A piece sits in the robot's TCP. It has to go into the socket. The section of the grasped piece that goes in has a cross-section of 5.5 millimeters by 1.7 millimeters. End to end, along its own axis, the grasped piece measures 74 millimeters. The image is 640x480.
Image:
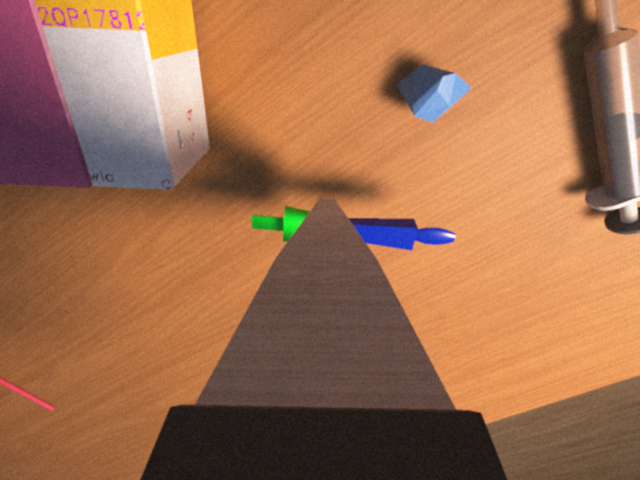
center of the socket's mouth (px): [180, 139]
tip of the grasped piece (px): [252, 221]
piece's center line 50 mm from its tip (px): [389, 232]
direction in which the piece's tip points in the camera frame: [-1.00, -0.08, -0.02]
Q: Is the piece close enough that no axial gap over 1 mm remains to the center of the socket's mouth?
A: no
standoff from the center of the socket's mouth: 20.2 mm
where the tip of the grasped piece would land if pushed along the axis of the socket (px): [196, 218]
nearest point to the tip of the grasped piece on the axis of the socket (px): [244, 142]
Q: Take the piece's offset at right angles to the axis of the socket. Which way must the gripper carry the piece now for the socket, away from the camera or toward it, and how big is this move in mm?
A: Toward the camera, 14.4 mm.
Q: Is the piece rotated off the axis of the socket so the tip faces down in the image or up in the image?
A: up
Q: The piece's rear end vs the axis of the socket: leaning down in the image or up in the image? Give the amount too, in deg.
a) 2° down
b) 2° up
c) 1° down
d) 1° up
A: a
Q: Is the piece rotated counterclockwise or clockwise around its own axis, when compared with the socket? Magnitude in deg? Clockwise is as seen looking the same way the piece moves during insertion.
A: Can't tell exactly from this view: somewhere between 12° clockwise and 20° counterclockwise. I'd look again from closer, or from another side.
